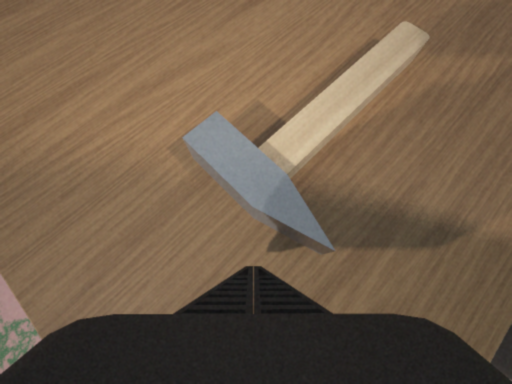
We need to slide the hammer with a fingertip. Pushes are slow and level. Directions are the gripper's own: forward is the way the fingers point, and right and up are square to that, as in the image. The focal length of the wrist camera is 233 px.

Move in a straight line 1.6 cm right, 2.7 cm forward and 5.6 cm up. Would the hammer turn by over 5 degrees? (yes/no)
yes

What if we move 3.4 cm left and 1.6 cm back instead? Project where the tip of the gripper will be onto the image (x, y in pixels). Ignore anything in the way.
(183, 284)
